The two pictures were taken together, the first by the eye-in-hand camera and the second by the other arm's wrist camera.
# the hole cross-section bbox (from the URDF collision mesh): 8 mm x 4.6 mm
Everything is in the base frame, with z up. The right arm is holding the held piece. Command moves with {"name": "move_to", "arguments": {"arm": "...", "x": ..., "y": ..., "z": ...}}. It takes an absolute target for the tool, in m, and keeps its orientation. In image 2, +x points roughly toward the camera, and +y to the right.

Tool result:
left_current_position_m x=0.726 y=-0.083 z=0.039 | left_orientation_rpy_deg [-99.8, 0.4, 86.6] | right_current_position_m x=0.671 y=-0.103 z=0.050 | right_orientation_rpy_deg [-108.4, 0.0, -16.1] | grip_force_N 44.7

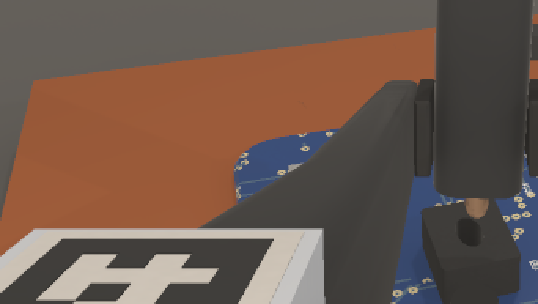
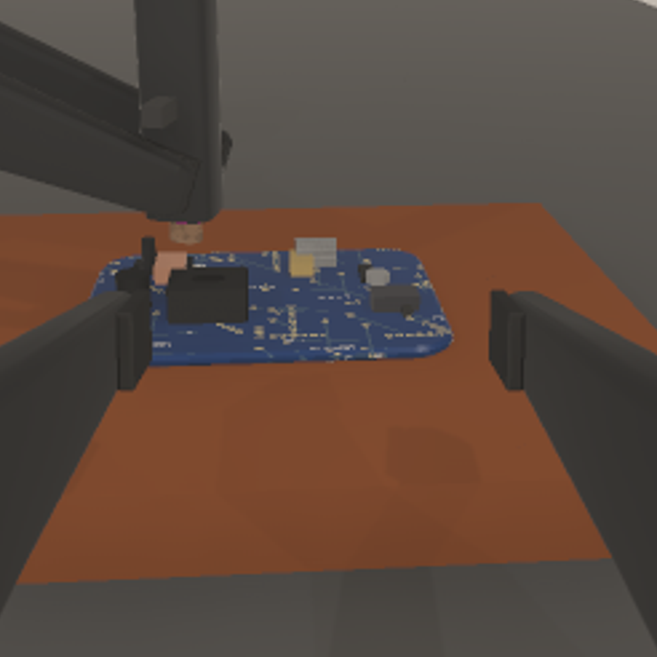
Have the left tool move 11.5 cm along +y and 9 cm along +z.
{"name": "move_to", "arguments": {"arm": "left", "x": 0.726, "y": 0.032, "z": 0.129}}
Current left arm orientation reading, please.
[-99.8, 0.4, 86.6]
